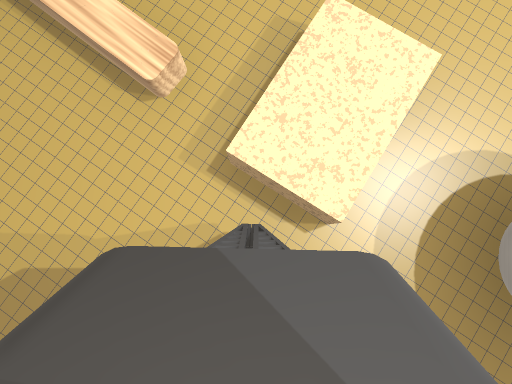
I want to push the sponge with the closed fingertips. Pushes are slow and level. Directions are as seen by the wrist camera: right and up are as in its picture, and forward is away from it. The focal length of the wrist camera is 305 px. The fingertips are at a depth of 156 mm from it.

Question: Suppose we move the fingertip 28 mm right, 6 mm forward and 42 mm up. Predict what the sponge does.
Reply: It slides along with almost no turn.

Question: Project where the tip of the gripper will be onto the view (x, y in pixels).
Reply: [303, 157]

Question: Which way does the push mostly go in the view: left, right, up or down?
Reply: up

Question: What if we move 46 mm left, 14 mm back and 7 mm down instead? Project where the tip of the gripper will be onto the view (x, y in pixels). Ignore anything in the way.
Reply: [151, 258]

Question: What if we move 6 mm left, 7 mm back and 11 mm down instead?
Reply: [237, 262]

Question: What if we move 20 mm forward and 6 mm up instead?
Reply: [251, 221]

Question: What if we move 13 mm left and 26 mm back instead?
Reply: [220, 247]

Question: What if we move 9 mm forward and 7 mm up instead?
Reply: [251, 223]

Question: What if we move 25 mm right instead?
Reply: [299, 238]
